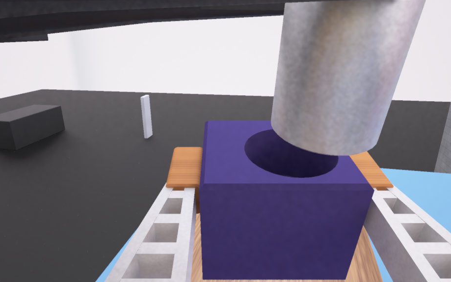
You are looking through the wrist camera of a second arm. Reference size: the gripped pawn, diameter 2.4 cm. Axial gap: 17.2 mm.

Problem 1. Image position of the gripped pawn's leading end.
[321, 128]
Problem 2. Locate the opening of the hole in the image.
[290, 149]
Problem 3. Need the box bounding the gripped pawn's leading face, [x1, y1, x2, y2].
[272, 107, 374, 155]
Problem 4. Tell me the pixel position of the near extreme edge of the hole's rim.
[284, 176]
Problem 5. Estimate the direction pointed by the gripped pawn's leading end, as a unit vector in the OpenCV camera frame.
[-0.02, 0.86, 0.50]
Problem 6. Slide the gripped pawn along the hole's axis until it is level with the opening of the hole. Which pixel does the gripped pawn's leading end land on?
[310, 185]
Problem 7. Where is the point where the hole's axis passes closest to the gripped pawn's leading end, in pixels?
[297, 99]
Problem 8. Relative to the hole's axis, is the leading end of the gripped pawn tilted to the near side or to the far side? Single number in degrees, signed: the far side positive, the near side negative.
1
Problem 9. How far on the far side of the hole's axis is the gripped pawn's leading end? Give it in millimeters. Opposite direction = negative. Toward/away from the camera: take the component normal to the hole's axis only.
-16
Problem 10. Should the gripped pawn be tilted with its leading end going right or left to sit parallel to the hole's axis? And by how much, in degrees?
right, 1 degree
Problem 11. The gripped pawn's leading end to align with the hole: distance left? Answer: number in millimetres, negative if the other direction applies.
7
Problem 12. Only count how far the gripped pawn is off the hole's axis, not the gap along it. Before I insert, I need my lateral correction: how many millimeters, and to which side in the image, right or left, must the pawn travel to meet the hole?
7 mm, left
